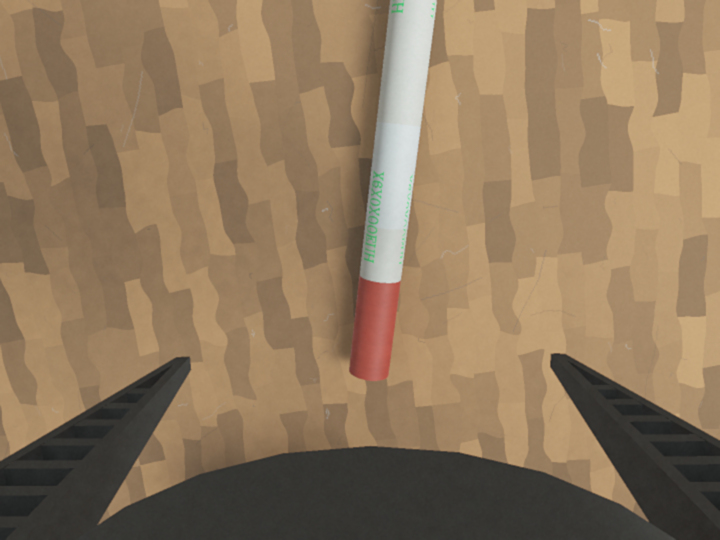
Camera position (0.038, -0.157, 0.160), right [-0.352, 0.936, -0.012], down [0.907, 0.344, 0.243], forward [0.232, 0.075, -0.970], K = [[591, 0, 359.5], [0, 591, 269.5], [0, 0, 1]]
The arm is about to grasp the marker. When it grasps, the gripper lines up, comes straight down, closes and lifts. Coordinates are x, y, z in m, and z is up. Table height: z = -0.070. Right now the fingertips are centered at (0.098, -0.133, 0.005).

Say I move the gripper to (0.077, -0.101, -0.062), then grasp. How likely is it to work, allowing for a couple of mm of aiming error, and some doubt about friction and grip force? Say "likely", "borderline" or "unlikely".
borderline
